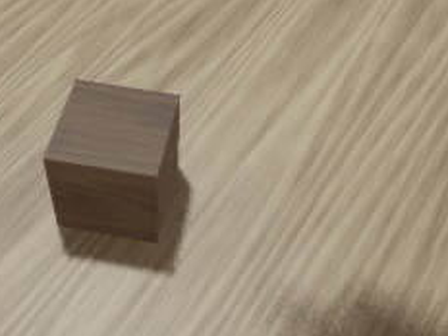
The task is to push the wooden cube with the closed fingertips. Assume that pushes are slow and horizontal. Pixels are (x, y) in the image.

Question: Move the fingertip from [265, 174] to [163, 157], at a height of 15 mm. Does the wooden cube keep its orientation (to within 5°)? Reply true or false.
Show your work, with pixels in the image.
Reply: In the image, it goes mostly left.
The center of mass is at [117, 162]. Projected to the push's height, it's at [118, 177].
The push's line passes above the center of mass.
Pushing left, above the center of mass, turns it counterclockwise.
Answer: false
